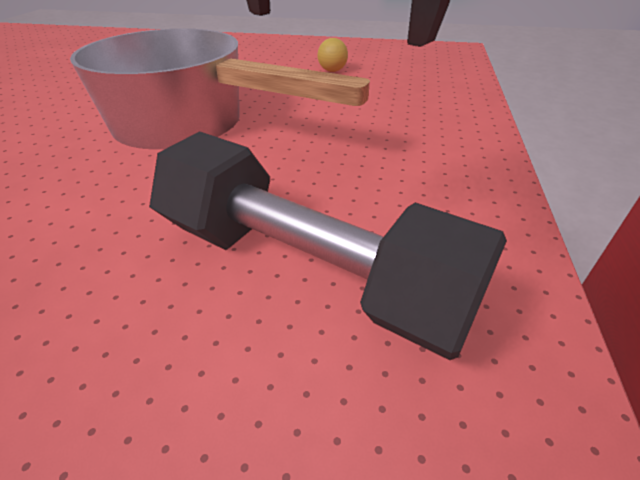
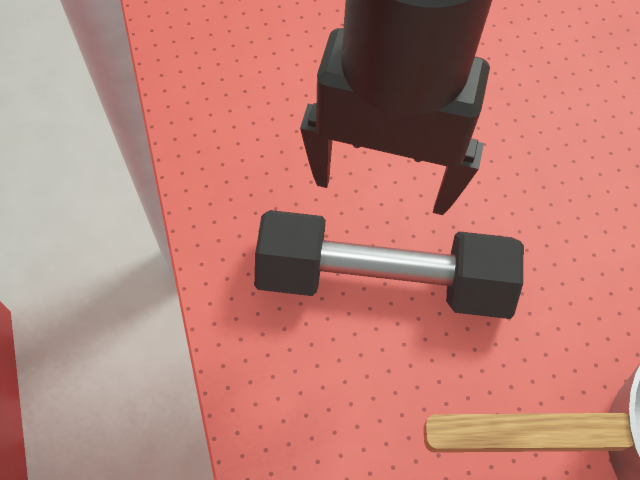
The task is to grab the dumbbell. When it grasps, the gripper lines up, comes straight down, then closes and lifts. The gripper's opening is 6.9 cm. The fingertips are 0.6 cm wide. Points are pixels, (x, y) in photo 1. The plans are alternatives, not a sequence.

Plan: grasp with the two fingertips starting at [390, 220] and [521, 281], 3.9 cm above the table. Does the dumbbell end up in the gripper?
No.

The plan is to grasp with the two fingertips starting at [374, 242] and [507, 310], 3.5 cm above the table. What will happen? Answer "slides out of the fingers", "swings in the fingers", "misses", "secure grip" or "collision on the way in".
collision on the way in
